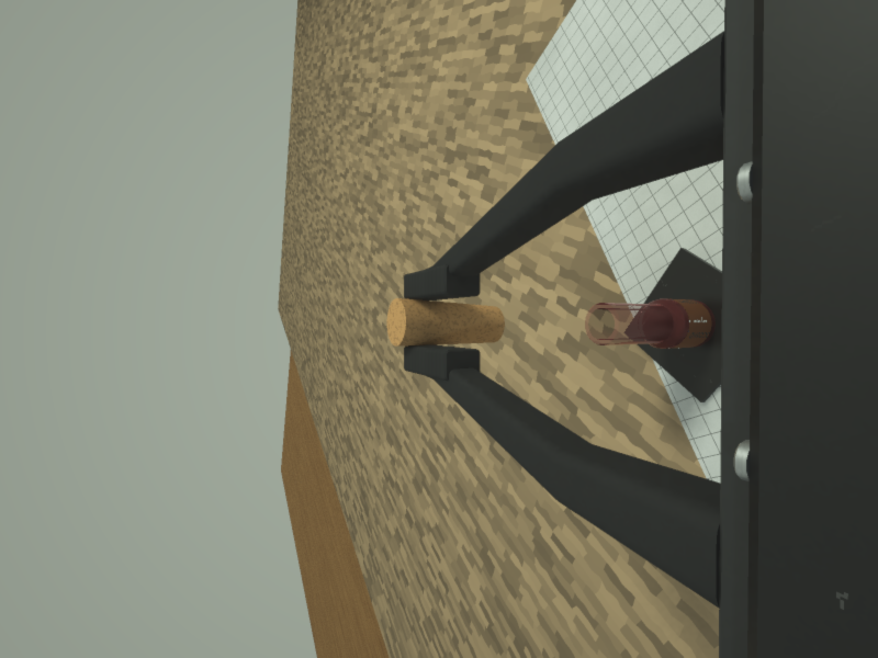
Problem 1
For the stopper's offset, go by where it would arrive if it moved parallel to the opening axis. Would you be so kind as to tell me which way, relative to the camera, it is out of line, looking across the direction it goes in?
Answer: Toward the camera
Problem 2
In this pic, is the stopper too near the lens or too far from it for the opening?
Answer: Too near
